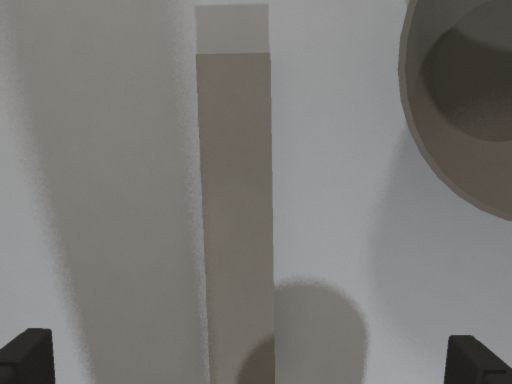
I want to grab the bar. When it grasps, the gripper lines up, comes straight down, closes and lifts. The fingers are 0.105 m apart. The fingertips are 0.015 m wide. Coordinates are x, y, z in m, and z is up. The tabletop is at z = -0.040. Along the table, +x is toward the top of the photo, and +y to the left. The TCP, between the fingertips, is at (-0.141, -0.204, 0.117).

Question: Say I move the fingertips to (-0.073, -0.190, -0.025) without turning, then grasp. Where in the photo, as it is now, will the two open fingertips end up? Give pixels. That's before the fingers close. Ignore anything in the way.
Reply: (142, 115) and (317, 119)

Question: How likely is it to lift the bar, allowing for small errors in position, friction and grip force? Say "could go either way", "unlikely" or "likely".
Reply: could go either way

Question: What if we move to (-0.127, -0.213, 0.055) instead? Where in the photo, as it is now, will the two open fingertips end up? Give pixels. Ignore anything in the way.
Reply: (149, 240) and (399, 245)

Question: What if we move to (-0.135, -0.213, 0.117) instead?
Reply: (89, 336) and (482, 343)

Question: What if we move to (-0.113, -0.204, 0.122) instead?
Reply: (35, 265) and (462, 273)

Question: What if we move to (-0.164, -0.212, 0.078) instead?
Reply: (135, 353) and (413, 358)

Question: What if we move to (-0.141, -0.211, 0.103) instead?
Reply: (101, 331) and (445, 337)
